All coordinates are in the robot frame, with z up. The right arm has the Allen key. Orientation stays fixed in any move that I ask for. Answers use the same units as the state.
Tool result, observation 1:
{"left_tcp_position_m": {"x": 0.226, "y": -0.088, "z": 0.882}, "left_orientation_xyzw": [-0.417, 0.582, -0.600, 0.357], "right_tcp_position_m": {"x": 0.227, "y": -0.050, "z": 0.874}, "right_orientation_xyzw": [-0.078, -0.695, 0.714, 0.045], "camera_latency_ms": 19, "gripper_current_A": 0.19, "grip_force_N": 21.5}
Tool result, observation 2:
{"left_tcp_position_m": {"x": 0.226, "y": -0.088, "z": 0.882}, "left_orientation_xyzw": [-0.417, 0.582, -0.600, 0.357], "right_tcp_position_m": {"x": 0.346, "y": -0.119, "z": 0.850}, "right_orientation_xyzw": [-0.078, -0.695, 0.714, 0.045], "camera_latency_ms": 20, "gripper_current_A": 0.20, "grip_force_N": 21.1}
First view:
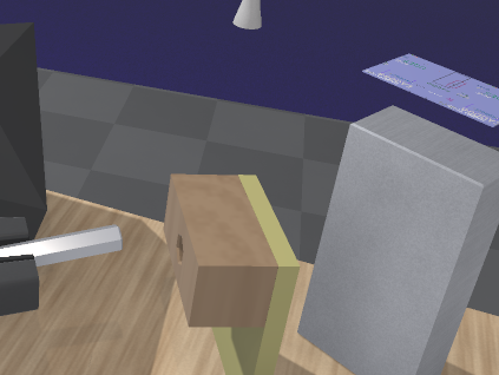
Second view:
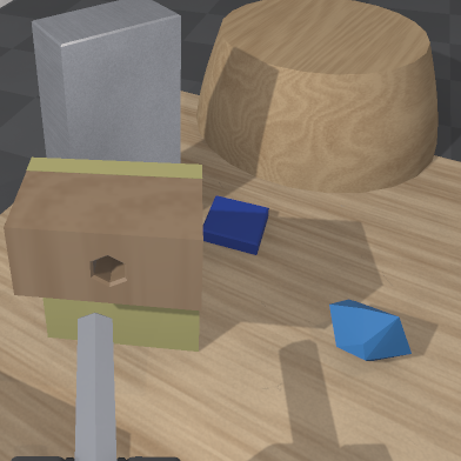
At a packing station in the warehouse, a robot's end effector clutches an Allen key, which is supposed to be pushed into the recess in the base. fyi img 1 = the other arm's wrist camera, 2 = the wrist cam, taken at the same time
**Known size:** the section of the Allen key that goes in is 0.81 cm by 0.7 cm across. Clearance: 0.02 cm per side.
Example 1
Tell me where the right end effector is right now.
{"x": 0.346, "y": -0.119, "z": 0.850}
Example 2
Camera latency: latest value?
20 ms
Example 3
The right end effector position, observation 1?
{"x": 0.227, "y": -0.050, "z": 0.874}
